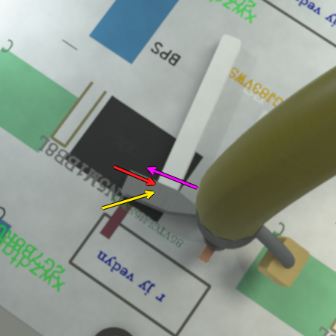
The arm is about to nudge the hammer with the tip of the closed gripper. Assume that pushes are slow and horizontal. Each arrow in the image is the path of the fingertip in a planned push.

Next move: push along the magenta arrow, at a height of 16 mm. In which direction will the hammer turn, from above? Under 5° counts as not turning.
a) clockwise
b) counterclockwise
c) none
b
